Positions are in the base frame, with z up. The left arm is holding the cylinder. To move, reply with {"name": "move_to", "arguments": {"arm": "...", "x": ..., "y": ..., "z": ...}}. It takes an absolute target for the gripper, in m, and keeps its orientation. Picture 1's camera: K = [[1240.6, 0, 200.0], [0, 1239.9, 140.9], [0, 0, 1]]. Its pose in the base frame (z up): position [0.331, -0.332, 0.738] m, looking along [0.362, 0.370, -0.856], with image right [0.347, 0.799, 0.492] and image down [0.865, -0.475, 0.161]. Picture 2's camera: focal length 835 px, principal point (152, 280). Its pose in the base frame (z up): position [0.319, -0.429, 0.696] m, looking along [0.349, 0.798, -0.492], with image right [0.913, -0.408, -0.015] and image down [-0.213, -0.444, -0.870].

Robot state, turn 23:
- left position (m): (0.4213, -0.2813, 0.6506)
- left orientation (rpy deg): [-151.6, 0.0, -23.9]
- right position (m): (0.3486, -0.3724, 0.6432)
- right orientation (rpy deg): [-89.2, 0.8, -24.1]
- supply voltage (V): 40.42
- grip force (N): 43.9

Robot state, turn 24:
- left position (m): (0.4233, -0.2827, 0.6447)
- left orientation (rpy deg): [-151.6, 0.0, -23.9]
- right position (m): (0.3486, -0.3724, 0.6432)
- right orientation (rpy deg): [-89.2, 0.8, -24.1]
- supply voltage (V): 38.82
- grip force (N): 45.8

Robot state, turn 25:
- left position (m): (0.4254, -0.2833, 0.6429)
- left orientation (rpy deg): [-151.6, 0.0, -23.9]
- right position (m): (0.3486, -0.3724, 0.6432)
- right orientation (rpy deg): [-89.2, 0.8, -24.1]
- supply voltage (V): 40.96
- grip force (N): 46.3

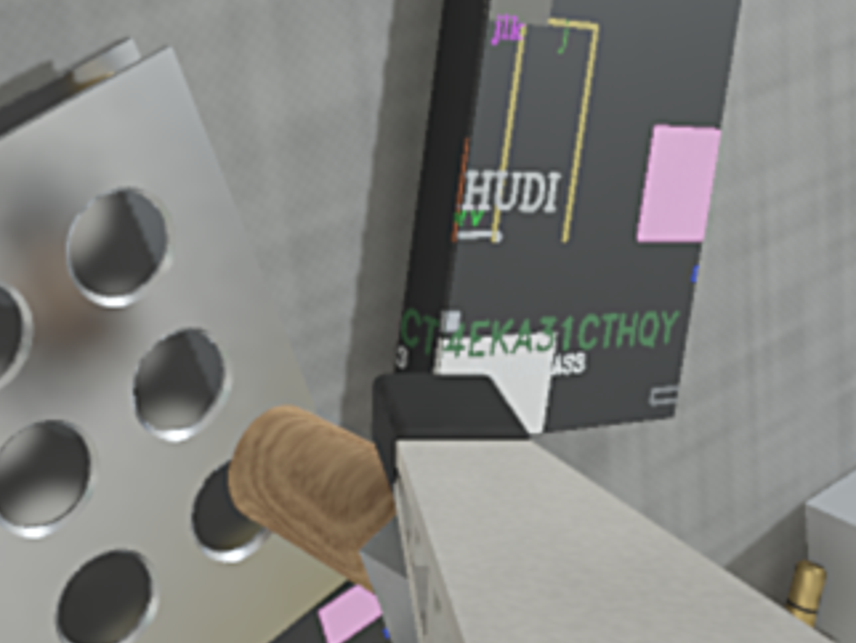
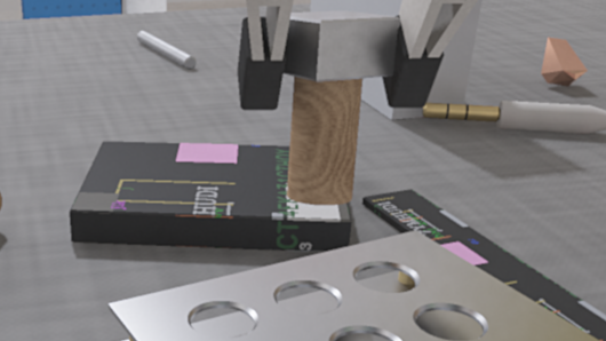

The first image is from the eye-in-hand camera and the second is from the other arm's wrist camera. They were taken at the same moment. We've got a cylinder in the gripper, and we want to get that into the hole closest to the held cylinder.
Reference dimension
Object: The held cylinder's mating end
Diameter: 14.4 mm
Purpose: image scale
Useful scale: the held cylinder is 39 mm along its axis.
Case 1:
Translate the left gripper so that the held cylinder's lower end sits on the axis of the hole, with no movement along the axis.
{"name": "move_to", "arguments": {"arm": "left", "x": 0.4262, "y": -0.2812, "z": 0.6429}}

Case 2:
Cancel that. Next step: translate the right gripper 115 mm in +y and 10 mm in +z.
{"name": "move_to", "arguments": {"arm": "right", "x": 0.3486, "y": -0.2574, "z": 0.6532}}

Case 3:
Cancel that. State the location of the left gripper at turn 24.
(0.4233, -0.2827, 0.6447)

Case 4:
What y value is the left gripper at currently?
-0.2833 m
